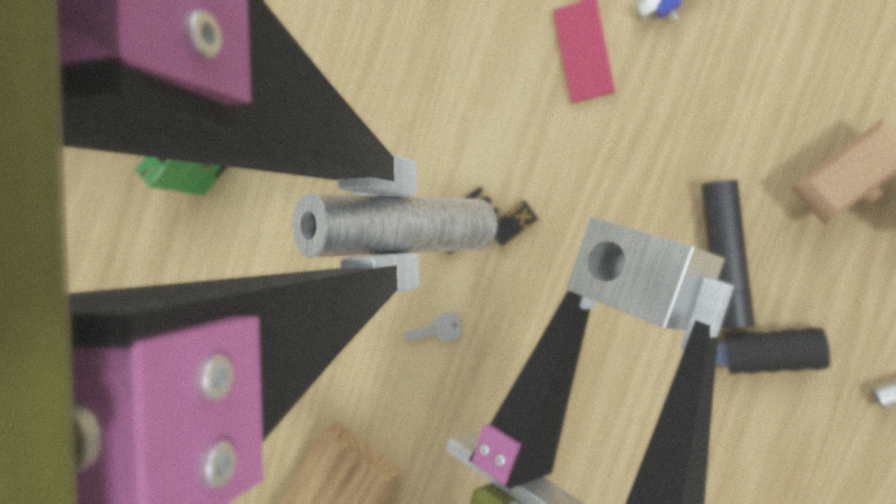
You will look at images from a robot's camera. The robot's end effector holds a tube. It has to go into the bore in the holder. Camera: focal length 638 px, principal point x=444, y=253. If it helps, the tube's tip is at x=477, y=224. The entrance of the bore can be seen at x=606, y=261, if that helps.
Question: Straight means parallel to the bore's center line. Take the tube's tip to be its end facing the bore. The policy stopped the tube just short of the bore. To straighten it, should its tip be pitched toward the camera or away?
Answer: Its tip should be pitched away from the camera.
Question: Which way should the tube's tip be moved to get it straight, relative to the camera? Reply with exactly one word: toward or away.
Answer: away
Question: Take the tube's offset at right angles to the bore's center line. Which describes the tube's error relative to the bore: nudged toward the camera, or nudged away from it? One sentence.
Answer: It's nudged away from the camera.
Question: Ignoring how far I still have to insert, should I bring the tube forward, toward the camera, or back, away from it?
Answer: I should bring it forward.
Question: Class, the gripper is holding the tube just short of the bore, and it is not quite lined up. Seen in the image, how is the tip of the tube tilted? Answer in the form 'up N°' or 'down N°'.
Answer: up 10°
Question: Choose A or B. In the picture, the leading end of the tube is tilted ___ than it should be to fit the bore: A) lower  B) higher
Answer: B
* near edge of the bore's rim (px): x=624, y=266
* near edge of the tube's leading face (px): x=496, y=229
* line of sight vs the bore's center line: 27°
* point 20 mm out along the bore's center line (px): x=576, y=253
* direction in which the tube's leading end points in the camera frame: [0.72, -0.04, 0.70]
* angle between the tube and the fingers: 28°
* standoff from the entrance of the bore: 0.066 m
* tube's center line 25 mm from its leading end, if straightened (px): x=411, y=206
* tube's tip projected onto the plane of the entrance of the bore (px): x=597, y=256
